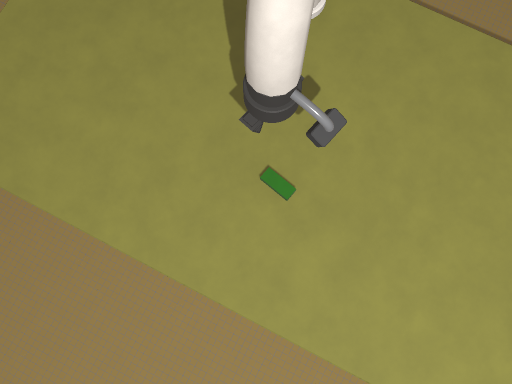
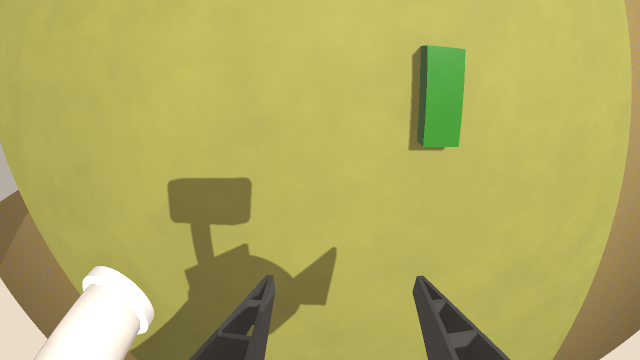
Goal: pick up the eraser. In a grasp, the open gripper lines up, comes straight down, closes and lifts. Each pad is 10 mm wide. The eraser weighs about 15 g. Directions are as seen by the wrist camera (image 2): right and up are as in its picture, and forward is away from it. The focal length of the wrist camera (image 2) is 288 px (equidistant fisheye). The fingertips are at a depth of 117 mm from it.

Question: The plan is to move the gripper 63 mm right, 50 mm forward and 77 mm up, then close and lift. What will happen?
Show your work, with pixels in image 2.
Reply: Open fingertips: (393, 126) and (480, 132)
Their height above the table: 5 mm
Way in: clear.
The fingers overlap it by 8 mm from their tips.
Width at the pads: 23 mm
Once gripped, the pads press on it head-on.
Weight: about 15 g
Center of mass: (441, 96), 20 mm horizontally from the middle of where it's gripped
The pads can hold that.
Answer: It's held firmly, and lifts cleanly.
